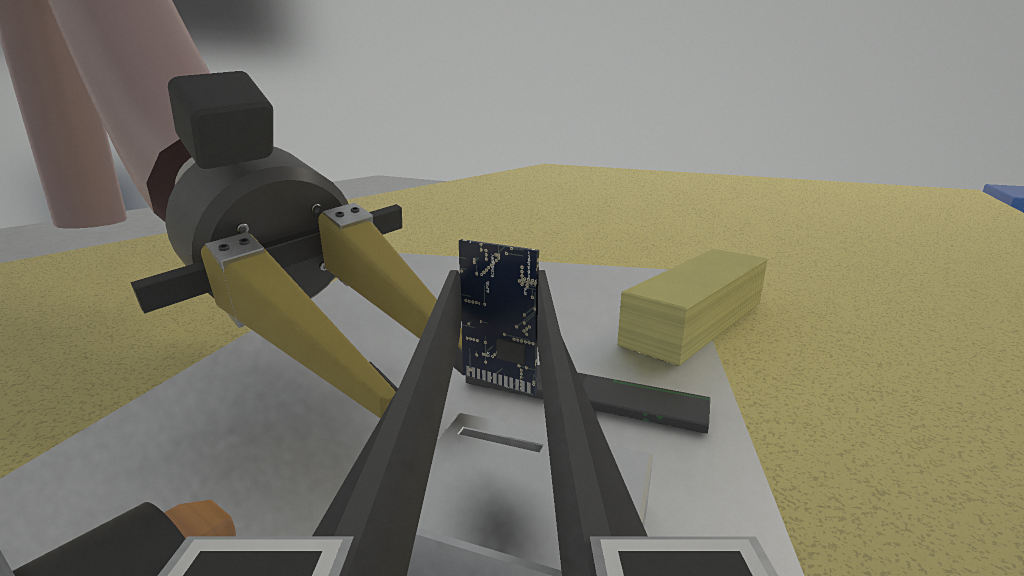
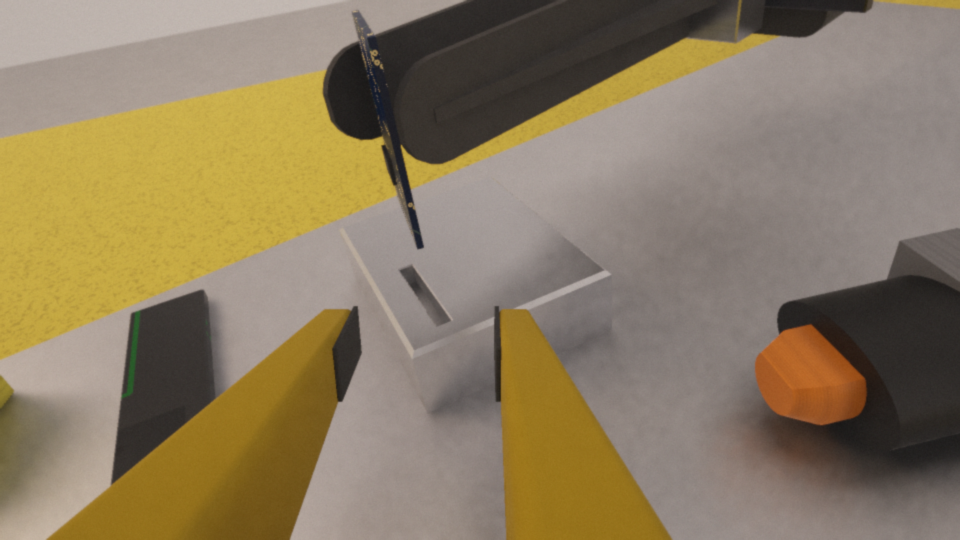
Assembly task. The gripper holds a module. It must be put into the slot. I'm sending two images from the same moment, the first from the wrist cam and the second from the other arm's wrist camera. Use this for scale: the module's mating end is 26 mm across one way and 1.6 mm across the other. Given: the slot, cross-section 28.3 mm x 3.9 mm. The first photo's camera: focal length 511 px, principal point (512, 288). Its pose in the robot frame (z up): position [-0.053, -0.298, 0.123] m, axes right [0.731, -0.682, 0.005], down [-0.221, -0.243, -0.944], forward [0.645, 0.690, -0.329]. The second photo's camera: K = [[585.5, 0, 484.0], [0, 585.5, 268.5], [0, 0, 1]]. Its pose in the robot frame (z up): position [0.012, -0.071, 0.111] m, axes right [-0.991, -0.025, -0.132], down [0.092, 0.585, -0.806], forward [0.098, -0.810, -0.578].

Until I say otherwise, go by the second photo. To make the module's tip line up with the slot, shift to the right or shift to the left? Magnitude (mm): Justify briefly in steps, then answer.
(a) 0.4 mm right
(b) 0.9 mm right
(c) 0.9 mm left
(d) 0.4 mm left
Lower end at (410, 221), slot at (423, 292)
Gap along the axis ≈ 21.2 mm
Pushed straight in, it lands at (426, 291)
Its miss has a component of 3.5 px to the right
Scale that way ≈ 3.88 px/mm
Offset = 3.5 / 3.88 = 0.9 mm
So: c
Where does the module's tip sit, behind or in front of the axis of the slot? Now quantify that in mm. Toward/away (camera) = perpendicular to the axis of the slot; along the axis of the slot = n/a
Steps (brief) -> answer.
The second photo: lower end at (410, 221), slot at (423, 292)
The first photo: lower end at (498, 384), slot at (499, 439)
Let g be the gap along the axis, d the offset away from the second photo's camera, and s the offset to the right in the second photo
s ≈ 0.9 mm
In the second photo it looks 17.2 mm out along the axis: 0.81 g + 0.59 d = 17.2
In the first photo it looks 16.7 mm out along the axis: 0.81 g - 0.33 d - 0.48 s = 16.7
Solving: g = 21.2 mm, d = 0.1 mm
So: 0.1 mm behind
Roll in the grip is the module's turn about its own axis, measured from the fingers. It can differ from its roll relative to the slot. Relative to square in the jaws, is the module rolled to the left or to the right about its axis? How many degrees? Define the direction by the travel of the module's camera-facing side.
29° left
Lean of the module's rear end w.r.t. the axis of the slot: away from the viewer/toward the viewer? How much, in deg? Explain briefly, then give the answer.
If it were straight, the module would be seen about 61° from end-on
It's seen about 60° from end-on
Its rear end leans 61 - 60 = 1° toward the viewer, so its lower end points away from the viewer
So: 1° toward
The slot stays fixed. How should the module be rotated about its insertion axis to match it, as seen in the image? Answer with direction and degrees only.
counterclockwise 9 degrees
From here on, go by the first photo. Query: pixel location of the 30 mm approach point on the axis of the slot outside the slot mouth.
(499, 357)
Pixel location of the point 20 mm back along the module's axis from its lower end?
(498, 325)
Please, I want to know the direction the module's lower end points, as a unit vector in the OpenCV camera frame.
[0.00, 0.94, 0.33]
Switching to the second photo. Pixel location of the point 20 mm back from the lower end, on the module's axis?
(391, 144)
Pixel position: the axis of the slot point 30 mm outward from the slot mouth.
(398, 190)
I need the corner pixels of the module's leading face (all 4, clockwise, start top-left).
(397, 198), (403, 197), (424, 248), (417, 250)
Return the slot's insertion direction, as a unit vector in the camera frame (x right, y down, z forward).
[0.13, 0.81, 0.58]
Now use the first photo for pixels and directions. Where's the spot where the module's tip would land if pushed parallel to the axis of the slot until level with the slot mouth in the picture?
(498, 440)
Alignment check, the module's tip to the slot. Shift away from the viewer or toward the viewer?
away
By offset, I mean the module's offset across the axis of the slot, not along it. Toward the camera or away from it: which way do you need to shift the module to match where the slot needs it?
Away
